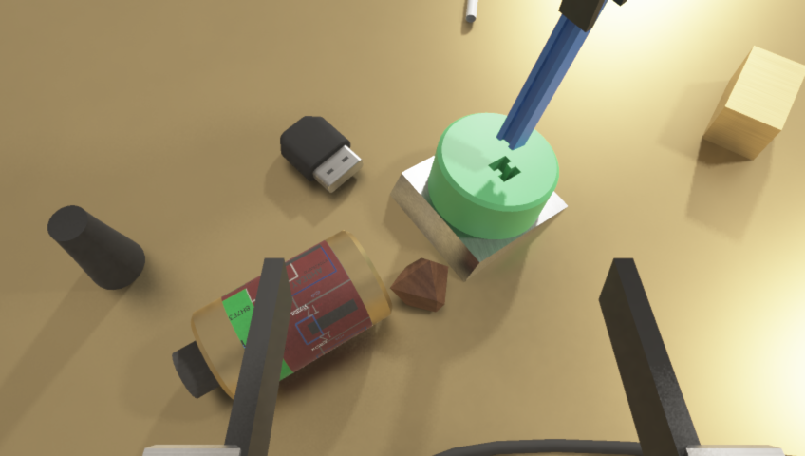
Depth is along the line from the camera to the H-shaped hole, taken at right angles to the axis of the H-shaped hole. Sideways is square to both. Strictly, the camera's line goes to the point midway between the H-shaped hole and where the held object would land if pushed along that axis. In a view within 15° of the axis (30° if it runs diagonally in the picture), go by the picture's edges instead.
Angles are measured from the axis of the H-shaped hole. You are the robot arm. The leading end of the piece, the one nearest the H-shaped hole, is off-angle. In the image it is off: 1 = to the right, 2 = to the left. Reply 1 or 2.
2

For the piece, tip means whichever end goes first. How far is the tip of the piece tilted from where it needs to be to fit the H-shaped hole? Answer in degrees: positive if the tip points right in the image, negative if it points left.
-4.4°

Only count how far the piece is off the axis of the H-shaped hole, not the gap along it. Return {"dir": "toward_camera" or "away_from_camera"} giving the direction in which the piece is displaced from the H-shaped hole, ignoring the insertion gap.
{"dir": "away_from_camera"}

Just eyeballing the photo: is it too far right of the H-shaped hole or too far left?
It's too far left.

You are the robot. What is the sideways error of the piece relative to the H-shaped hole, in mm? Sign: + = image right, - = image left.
-2.6 mm

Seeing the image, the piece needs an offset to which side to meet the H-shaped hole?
The right

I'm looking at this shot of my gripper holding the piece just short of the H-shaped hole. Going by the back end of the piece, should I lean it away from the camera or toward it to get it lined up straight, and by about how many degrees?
Toward the camera, 17.0°

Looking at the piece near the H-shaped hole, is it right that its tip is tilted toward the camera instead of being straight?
Yes

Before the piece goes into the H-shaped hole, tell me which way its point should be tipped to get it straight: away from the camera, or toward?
Away
